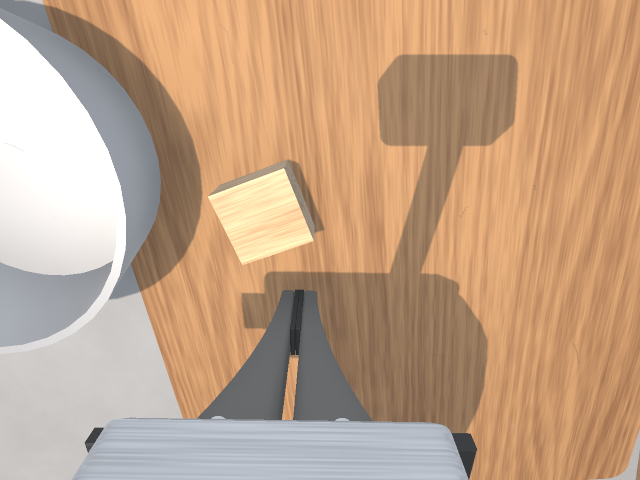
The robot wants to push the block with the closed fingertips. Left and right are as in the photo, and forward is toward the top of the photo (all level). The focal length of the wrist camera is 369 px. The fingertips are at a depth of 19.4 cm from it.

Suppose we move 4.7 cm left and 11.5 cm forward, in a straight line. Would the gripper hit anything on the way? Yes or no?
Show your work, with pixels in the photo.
Path of the gripper's tip: (299, 301) to (177, 56)
Height above the table: 1.1 cm to 1.1 cm
After 2.4 cm, a finger hits the block at (242, 283).
Answer: Yes
